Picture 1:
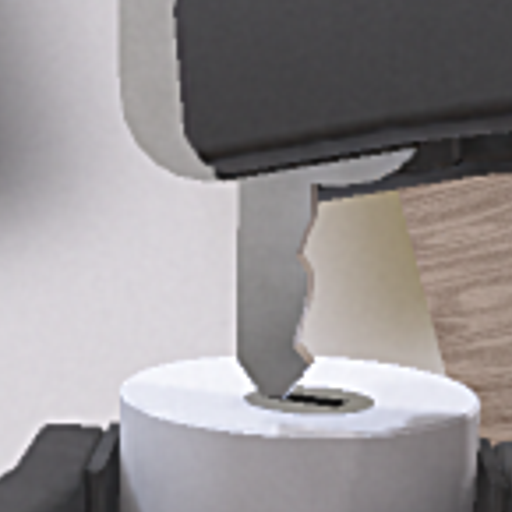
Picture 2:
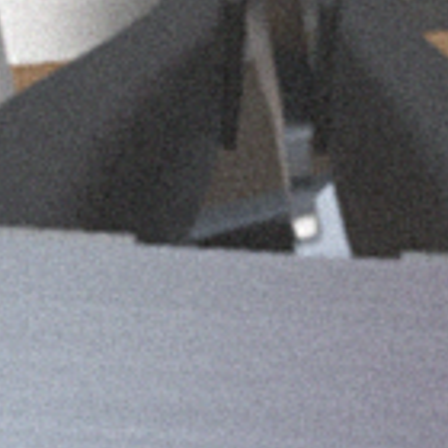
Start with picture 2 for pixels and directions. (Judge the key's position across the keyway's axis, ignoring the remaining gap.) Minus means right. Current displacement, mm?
11.7 mm
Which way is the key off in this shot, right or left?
It's off to the left.
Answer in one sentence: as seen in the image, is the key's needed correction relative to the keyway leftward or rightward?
Its needed correction is rightward.
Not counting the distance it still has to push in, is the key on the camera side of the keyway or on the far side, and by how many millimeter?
On the camera side, 0.8 mm.
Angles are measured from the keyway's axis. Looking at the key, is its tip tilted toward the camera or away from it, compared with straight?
toward
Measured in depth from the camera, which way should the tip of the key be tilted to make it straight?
Away from the camera
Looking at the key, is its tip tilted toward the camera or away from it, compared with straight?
toward
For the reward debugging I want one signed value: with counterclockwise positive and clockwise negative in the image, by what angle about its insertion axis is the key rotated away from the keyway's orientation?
12°
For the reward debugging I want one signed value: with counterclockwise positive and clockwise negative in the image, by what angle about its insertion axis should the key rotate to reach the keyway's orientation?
-12°
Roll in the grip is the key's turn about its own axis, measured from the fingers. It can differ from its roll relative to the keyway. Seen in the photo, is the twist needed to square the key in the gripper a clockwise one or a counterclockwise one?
It's a clockwise twist.
